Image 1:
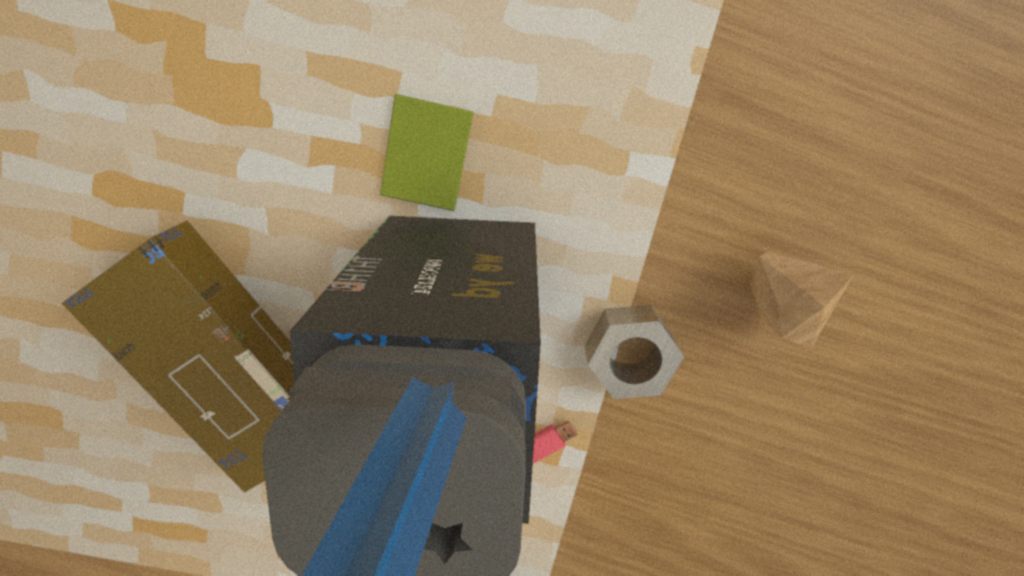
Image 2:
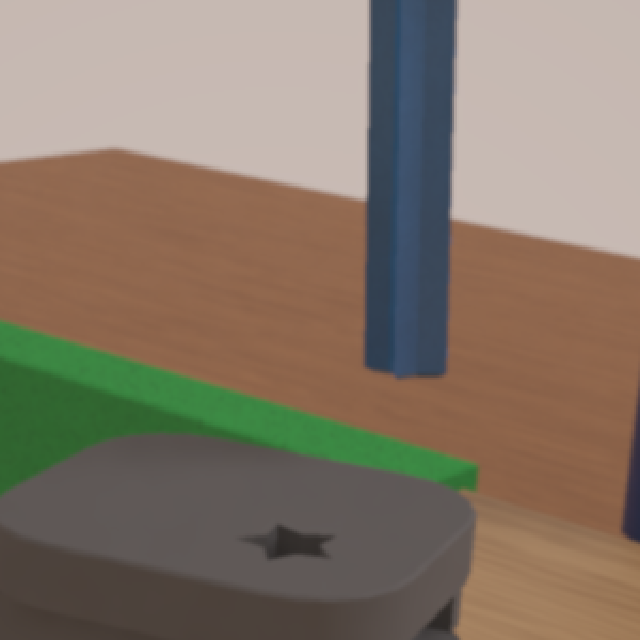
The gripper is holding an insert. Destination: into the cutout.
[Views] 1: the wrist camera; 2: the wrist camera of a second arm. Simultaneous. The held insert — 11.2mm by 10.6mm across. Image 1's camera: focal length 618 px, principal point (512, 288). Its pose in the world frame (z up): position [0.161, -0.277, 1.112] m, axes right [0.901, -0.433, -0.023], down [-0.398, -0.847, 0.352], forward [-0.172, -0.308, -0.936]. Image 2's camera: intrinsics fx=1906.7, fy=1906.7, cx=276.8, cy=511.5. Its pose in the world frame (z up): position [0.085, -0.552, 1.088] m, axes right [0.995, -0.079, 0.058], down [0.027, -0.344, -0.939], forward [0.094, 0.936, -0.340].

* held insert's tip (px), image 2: (409, 373)
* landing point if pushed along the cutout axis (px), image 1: (442, 372)

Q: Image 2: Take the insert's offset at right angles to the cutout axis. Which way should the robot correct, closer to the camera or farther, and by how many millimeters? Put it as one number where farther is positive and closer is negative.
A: -36.6 mm

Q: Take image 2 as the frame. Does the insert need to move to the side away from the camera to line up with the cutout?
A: No
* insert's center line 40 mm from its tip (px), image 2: (416, 51)

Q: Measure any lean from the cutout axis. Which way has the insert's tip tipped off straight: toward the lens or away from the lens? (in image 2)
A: Toward the lens, by 4°.

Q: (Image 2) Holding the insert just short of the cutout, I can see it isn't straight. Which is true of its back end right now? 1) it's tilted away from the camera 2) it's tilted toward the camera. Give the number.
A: 1
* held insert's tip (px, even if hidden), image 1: (434, 403)
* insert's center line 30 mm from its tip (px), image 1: (379, 525)
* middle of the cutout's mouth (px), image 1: (444, 541)

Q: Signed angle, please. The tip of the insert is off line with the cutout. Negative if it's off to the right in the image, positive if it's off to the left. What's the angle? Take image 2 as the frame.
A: -3°
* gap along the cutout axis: 0.0105 m
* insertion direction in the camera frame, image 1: [0.02, -0.35, 0.94]

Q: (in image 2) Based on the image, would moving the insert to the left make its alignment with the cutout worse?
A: No
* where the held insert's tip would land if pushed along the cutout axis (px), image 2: (402, 451)
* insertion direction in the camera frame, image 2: [-0.06, 0.94, 0.34]
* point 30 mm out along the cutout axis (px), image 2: (306, 280)
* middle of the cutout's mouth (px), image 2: (289, 543)

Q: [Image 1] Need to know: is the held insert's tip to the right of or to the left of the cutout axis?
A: left

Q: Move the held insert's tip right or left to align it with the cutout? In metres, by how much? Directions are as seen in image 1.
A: right, 0.0070 m
